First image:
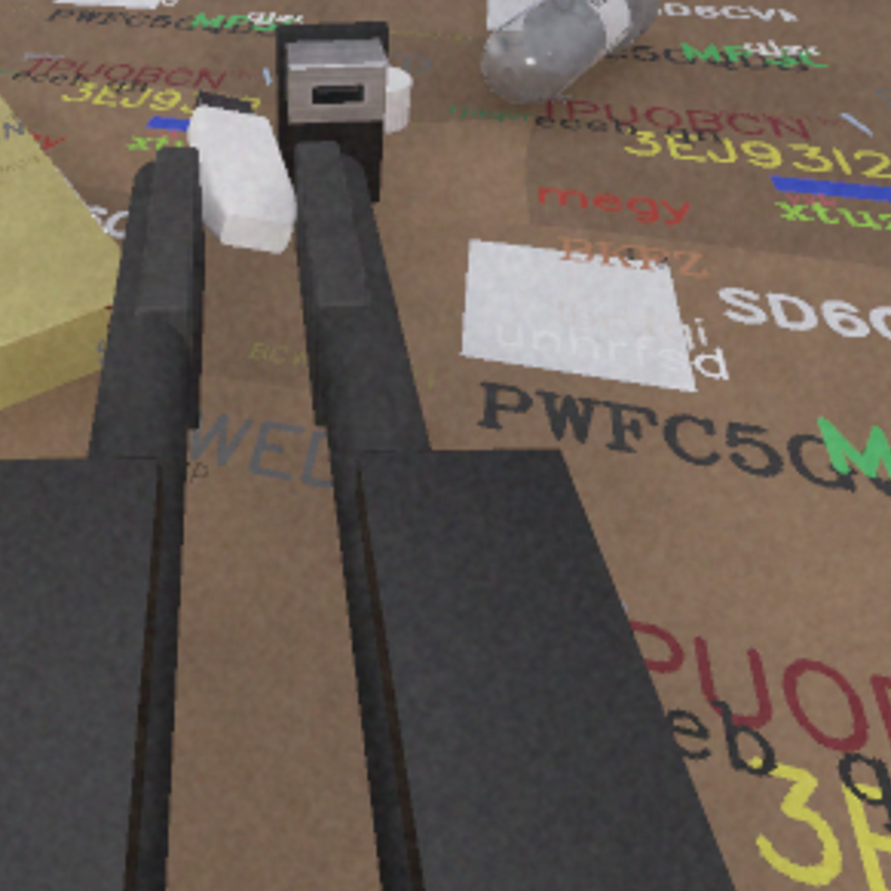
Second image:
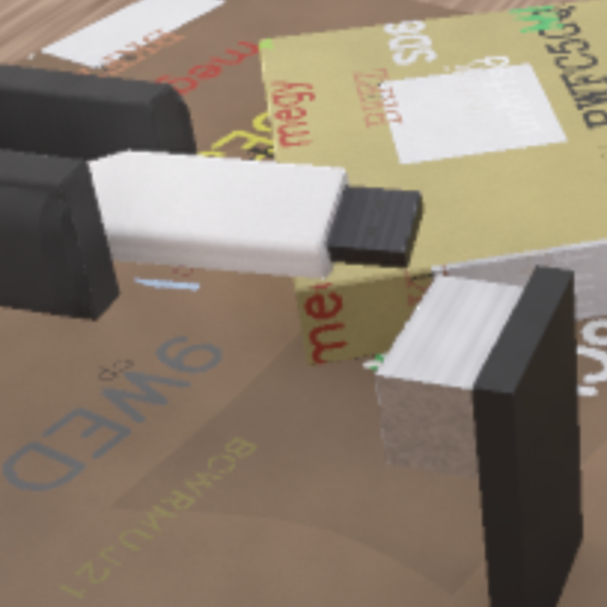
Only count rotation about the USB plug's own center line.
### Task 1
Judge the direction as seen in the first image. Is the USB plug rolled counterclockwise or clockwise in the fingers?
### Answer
clockwise
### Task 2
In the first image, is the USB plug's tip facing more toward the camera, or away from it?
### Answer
away
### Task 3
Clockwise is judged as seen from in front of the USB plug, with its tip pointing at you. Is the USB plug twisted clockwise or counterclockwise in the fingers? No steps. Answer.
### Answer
counterclockwise
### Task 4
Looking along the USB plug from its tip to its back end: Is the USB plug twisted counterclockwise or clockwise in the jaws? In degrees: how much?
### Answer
counterclockwise, 18°
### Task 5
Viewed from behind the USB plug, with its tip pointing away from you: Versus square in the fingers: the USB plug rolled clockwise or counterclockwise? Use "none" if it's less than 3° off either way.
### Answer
clockwise
